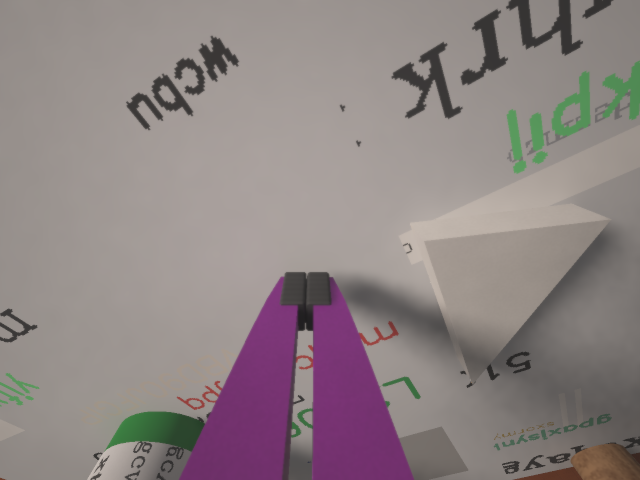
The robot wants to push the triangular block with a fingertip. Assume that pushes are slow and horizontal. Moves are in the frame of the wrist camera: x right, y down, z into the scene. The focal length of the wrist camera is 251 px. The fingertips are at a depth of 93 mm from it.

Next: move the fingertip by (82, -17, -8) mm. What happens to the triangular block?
It slides, and turns clockwise by about 60° (seen from above).

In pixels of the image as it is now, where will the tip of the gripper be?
(544, 239)

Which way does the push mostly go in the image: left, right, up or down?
right

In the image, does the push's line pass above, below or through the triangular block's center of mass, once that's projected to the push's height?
Above it
